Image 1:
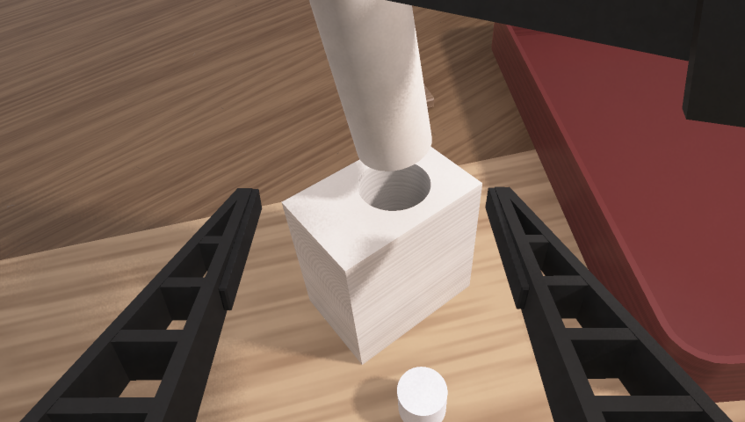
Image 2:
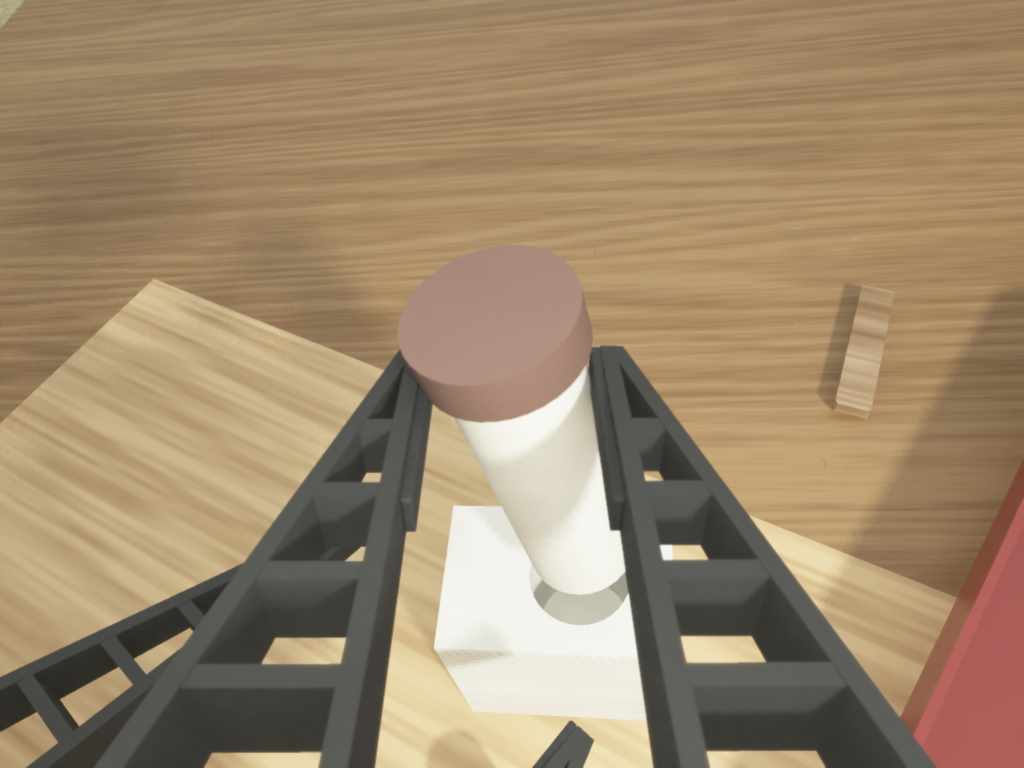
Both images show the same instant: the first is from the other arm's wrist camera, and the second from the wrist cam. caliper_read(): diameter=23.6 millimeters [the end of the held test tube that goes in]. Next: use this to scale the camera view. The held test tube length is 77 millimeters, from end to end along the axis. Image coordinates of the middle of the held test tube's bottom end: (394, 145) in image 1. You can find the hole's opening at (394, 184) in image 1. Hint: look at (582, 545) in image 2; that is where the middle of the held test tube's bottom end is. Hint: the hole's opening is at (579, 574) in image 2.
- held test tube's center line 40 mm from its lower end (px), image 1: (367, 30)
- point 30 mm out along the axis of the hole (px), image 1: (390, 109)
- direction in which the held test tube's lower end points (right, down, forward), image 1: [0.20, 0.63, 0.75]
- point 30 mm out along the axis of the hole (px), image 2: (573, 518)
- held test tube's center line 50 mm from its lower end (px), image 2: (529, 415)
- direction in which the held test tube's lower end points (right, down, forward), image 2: [0.25, 0.62, 0.74]
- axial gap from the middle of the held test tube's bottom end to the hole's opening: 15 mm
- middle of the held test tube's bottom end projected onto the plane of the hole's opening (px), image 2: (584, 573)
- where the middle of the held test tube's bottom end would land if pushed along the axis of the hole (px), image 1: (396, 181)
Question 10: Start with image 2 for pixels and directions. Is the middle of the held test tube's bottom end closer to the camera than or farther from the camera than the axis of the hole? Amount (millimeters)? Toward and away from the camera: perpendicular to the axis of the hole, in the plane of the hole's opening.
0 mm
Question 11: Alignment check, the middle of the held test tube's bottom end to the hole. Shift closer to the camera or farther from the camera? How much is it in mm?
0 mm
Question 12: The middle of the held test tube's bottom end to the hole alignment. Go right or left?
left
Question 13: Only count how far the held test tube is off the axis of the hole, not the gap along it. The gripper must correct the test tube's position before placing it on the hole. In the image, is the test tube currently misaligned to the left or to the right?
To the right
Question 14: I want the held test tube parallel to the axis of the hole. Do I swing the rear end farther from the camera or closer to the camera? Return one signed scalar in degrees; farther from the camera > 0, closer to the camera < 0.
-3
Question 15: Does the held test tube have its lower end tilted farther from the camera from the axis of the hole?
no
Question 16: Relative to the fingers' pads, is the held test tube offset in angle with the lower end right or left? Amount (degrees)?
right, 14 degrees
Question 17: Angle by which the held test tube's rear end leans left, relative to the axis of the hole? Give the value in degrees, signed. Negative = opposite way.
8
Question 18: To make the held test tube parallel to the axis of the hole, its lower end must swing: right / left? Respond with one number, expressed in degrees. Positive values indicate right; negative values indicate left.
-8
